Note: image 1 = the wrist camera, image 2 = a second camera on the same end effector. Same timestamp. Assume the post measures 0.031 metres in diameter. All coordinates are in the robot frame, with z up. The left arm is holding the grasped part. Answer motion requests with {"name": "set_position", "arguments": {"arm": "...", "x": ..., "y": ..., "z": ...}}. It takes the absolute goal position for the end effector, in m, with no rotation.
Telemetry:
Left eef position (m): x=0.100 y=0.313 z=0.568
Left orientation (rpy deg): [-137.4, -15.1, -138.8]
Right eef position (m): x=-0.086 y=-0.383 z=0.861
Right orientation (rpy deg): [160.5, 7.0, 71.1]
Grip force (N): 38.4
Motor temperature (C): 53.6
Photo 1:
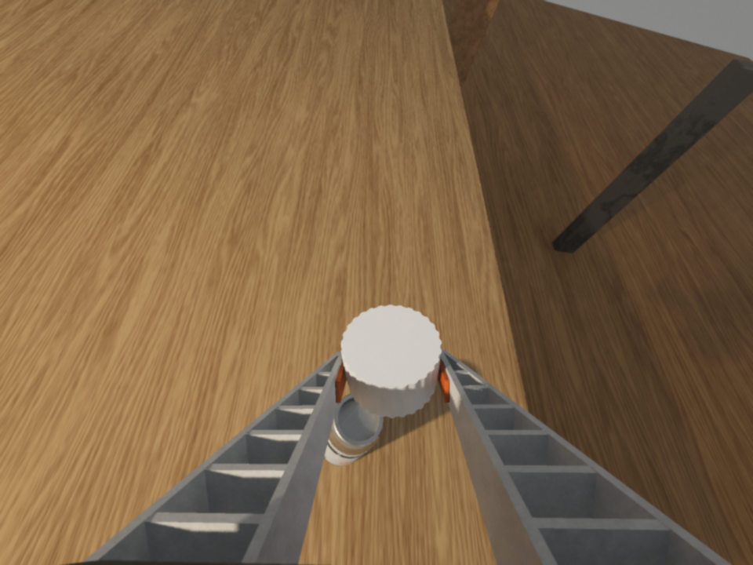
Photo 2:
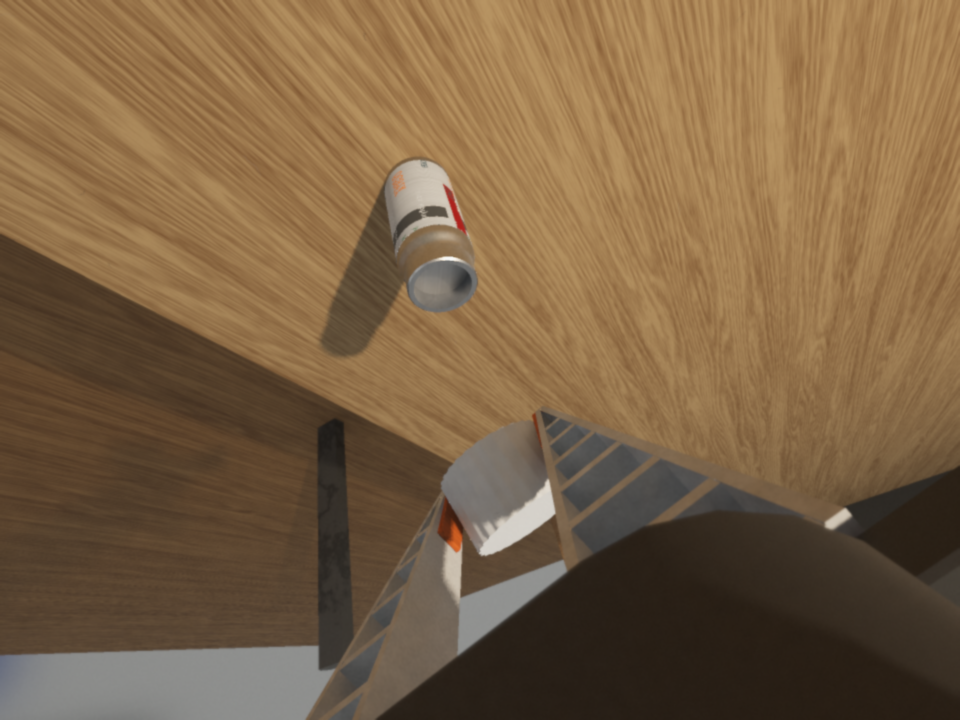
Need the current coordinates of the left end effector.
x=0.100 y=0.313 z=0.568
